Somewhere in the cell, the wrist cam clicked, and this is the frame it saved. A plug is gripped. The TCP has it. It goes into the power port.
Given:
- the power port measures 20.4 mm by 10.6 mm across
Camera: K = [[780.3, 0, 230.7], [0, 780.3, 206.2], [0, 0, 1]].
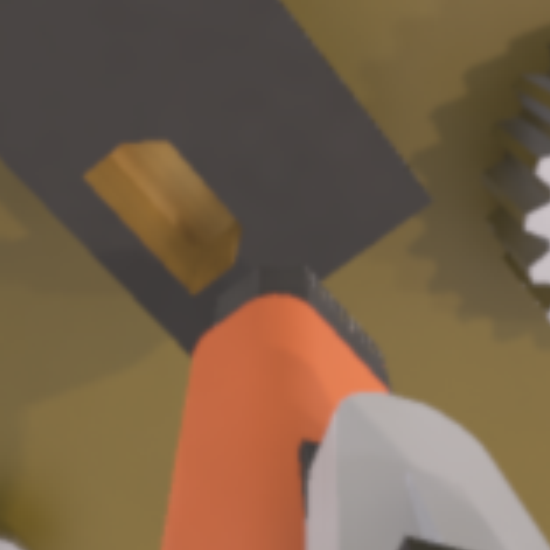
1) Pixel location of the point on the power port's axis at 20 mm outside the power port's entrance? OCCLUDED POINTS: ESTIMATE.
(158, 284)
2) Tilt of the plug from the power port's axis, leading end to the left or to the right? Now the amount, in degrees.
3° right
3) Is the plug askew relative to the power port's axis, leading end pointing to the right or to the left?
right
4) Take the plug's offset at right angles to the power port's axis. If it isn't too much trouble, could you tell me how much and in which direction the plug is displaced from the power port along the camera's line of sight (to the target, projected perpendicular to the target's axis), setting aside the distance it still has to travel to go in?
10.1 mm away from the camera
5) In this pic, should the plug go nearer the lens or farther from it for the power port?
Nearer
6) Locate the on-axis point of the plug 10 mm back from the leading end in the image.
(313, 384)
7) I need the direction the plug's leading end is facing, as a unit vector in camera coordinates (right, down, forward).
[0.04, -0.36, 0.93]
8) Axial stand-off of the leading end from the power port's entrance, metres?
0.0120 m
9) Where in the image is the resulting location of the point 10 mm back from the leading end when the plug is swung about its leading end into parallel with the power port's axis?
(318, 382)
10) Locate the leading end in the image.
(308, 332)
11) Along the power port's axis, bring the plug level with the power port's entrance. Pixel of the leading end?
(299, 284)
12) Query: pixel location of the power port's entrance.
(172, 211)
